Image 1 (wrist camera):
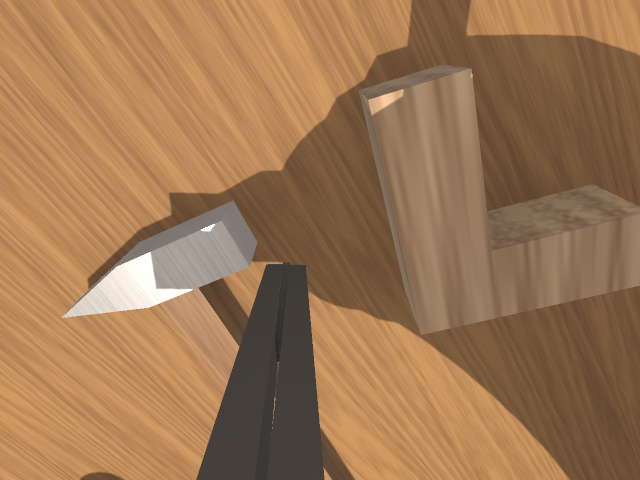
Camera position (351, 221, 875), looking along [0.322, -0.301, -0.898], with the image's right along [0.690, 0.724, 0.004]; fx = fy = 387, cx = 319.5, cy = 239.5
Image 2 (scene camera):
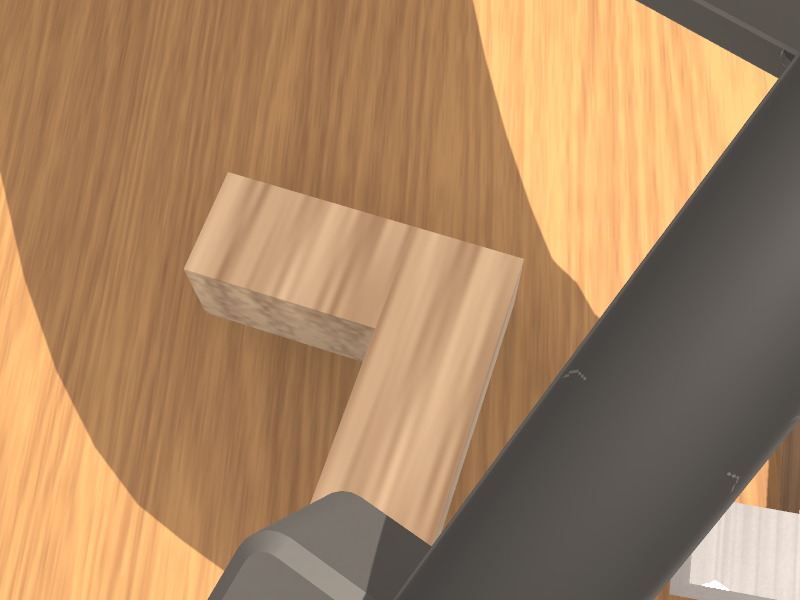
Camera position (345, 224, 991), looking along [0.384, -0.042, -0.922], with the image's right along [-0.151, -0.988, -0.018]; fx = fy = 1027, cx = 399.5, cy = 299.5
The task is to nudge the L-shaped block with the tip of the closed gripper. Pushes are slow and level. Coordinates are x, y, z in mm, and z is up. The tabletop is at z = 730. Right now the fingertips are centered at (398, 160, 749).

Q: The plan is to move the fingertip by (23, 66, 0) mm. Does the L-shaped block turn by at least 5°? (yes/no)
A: yes

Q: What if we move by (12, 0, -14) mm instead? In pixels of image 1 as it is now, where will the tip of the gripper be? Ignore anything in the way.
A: (310, 274)
